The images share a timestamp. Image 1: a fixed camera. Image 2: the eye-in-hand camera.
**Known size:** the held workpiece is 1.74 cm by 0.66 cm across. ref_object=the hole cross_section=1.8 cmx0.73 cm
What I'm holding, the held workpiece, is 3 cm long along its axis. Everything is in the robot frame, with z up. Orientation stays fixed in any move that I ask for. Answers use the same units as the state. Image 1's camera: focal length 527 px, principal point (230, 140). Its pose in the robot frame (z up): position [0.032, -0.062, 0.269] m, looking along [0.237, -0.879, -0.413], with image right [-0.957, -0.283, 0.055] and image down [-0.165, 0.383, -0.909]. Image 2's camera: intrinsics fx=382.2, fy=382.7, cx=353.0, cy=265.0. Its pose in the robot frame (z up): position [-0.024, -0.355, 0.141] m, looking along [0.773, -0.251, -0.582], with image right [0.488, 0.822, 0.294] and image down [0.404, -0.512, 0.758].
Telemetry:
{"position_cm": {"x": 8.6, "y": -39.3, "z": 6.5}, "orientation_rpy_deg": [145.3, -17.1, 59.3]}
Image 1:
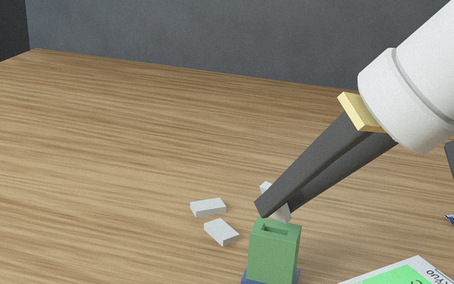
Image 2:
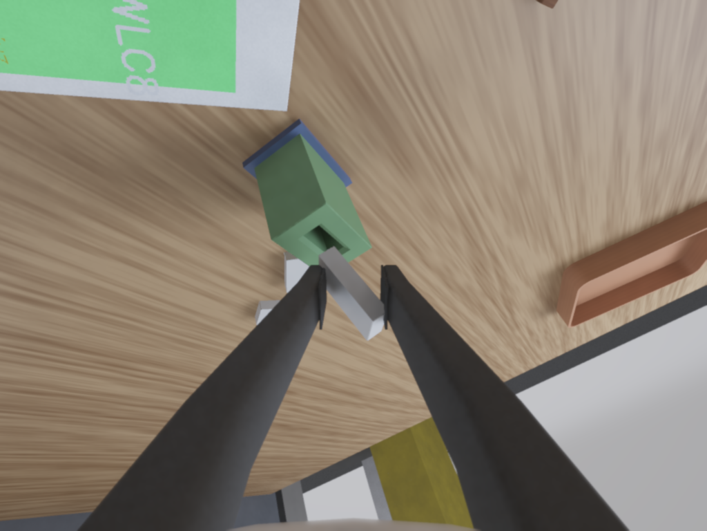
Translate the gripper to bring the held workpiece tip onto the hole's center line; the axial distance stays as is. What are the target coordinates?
{"x": 8.8, "y": -39.2, "z": 6.5}
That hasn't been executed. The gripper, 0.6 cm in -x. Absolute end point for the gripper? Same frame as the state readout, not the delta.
{"x": 8.0, "y": -39.3, "z": 6.5}
